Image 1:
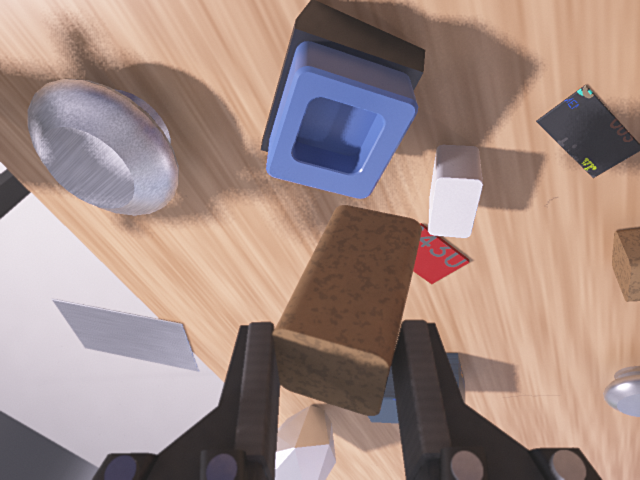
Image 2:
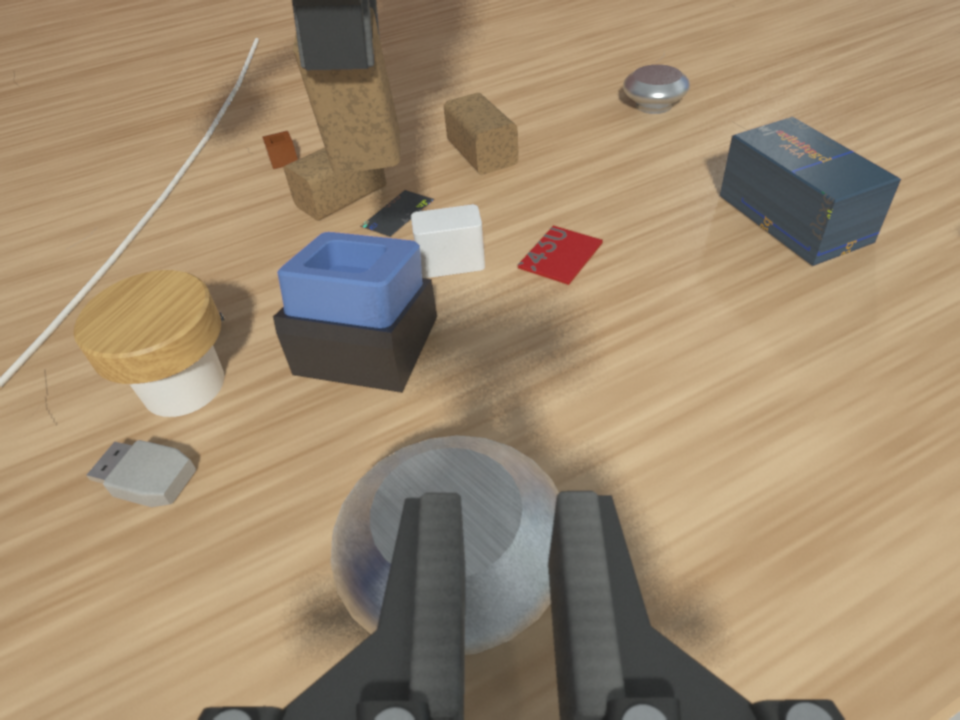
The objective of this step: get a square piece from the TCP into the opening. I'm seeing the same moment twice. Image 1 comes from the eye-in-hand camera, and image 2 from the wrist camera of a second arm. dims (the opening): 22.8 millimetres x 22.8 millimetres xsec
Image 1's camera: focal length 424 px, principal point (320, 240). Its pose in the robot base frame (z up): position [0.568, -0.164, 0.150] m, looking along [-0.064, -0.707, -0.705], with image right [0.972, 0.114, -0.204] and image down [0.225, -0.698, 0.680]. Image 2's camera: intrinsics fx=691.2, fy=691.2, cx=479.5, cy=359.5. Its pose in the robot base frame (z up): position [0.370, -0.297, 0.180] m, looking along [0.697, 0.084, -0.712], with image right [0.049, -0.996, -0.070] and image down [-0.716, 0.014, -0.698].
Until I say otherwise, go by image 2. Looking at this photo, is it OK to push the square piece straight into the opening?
Not yet. Swing the square piece's back end 9° to the right and 18° further from the camera, pivoting on its tip. Roll it 19° clockwise, as seen from its back end. Move the square piece 10.7 mm to the left and 7.5 mm nearer to the camera. Then slide it straight in.
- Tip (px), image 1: (374, 245)
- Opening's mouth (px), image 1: (336, 139)
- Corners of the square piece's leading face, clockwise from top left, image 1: (334, 202), (424, 220), (410, 284), (332, 265)
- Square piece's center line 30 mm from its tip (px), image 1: (342, 335)
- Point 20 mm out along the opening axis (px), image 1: (339, 183)
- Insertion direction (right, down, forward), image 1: [-0.01, -0.74, 0.67]
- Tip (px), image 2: (366, 149)
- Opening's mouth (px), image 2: (346, 255)
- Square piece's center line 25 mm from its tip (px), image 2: (347, 78)
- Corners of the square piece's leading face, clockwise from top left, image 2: (334, 133), (399, 124), (400, 165), (331, 174)
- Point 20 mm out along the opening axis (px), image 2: (339, 199)
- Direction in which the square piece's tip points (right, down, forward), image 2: [0.10, 0.61, 0.79]
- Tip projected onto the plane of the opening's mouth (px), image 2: (375, 244)
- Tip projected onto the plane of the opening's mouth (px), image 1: (364, 164)
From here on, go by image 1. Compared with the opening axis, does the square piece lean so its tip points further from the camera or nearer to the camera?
Further
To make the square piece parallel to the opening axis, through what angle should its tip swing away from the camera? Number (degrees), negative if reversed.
-9
